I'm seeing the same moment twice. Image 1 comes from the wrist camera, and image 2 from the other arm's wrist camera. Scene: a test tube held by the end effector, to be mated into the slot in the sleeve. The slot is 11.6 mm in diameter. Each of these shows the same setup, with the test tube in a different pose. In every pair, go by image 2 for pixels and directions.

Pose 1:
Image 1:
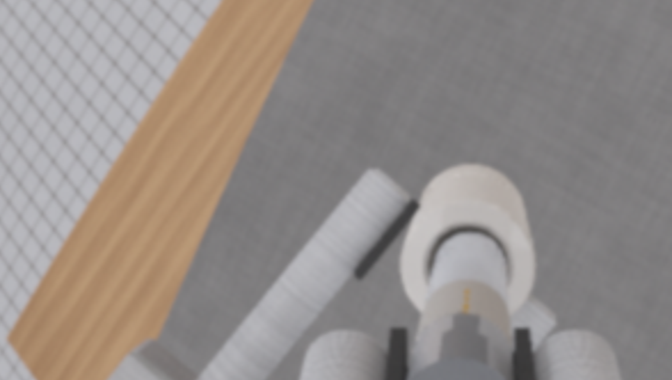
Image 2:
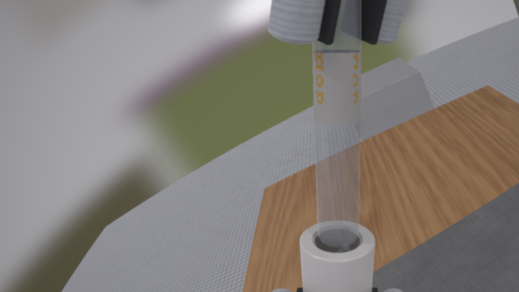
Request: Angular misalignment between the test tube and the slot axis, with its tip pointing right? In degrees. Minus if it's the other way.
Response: 0

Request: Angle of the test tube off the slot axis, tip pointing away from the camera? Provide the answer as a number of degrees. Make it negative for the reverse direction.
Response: 0

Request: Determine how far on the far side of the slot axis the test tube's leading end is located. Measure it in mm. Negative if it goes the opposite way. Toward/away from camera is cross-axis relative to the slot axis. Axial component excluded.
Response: 0.2

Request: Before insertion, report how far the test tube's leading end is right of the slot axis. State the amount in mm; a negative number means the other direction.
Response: 0.2

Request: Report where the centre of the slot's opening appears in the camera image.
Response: (337, 238)

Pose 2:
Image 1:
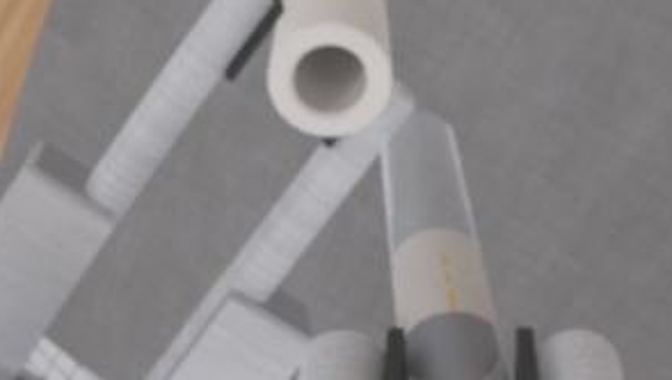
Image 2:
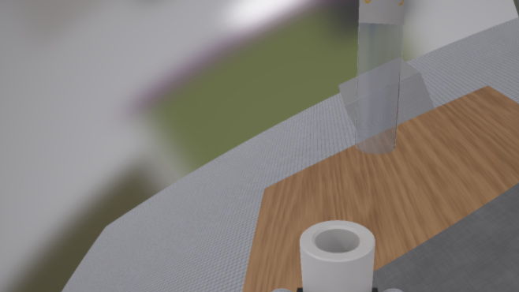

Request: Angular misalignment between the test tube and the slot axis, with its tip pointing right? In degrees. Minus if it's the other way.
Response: -1

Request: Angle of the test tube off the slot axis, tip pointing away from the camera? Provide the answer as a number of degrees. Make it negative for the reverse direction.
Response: 0

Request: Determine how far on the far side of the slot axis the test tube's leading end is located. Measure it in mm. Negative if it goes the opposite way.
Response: 8.3

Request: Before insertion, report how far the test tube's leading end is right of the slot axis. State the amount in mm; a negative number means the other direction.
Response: 8.8

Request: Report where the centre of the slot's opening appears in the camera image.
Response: (337, 238)

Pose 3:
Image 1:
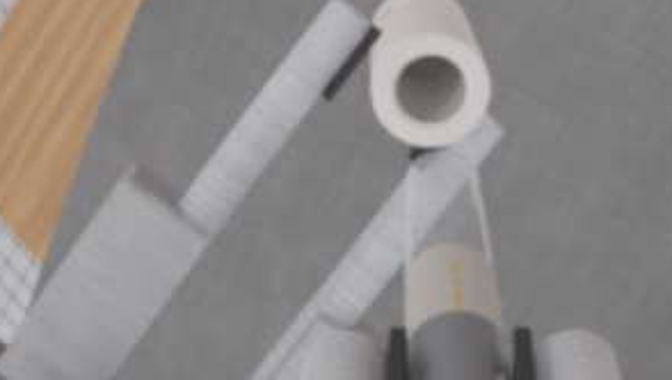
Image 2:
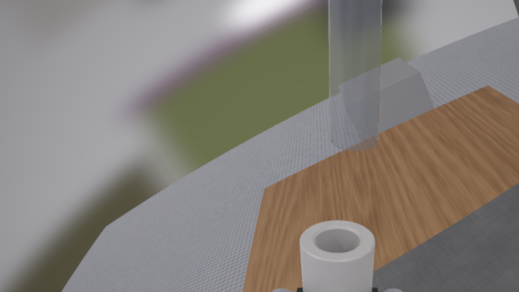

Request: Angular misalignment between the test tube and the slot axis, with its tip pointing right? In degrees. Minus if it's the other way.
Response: 0

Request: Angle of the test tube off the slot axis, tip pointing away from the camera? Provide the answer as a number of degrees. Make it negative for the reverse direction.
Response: 3

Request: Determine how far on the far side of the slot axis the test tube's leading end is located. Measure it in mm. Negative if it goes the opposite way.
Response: -4.2

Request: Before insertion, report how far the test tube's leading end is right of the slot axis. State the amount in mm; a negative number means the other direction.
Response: 3.6

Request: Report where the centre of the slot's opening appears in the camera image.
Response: (337, 238)
